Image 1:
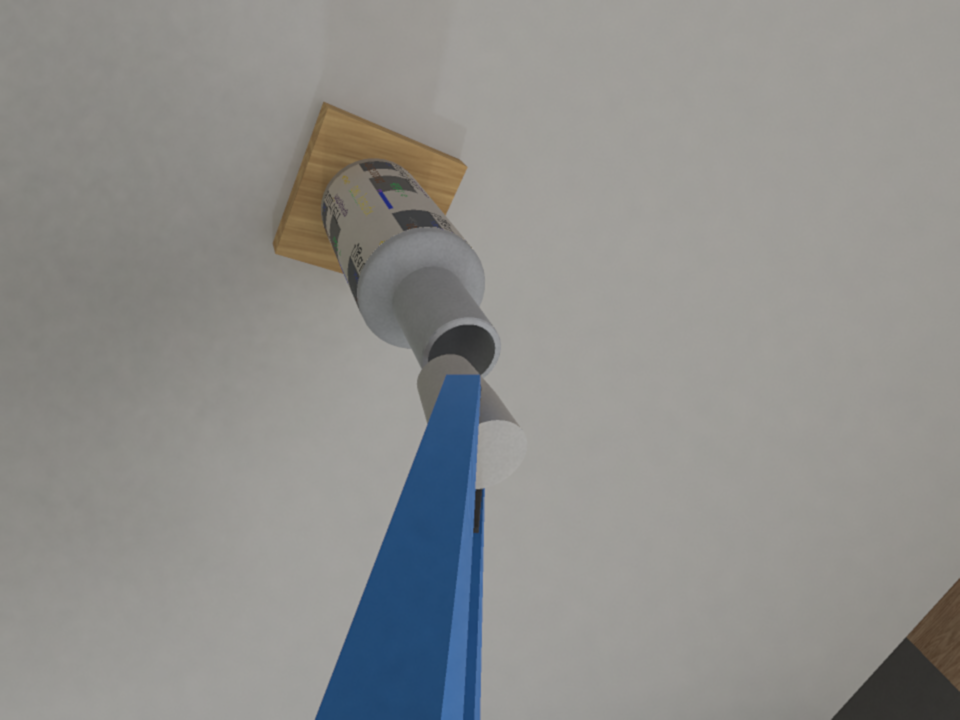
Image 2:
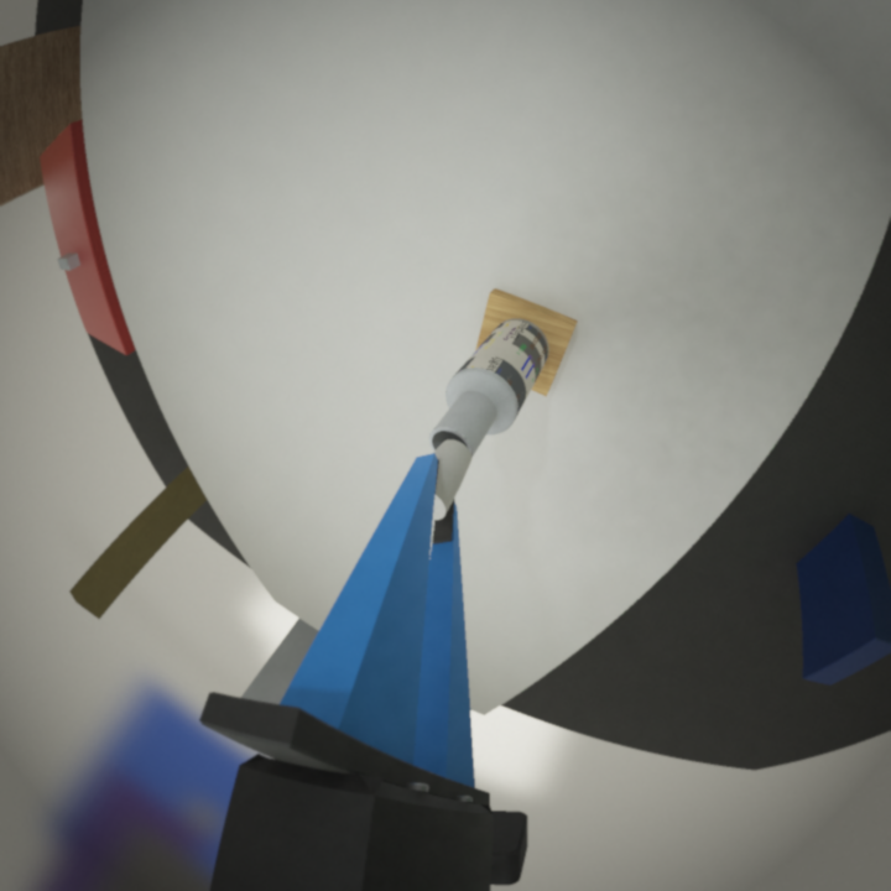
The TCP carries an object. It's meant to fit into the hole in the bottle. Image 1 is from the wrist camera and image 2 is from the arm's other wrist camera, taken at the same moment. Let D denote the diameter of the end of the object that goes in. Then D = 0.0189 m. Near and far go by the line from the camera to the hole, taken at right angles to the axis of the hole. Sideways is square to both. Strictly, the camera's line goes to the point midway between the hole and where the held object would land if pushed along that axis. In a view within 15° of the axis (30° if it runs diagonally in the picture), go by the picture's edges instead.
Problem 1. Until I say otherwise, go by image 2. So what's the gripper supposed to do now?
Move the object 4 mm to the left and 6 mm further from the camera. Then guide it straight in.
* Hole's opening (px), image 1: (462, 355)
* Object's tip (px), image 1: (445, 379)
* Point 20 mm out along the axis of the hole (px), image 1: (487, 397)
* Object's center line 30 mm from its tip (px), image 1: (484, 451)
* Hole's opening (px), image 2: (450, 447)
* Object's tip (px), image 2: (456, 453)
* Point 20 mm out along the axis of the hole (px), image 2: (430, 475)
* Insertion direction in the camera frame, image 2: [0.43, -0.61, 0.66]
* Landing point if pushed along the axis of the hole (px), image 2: (461, 444)
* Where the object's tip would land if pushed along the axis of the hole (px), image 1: (438, 366)
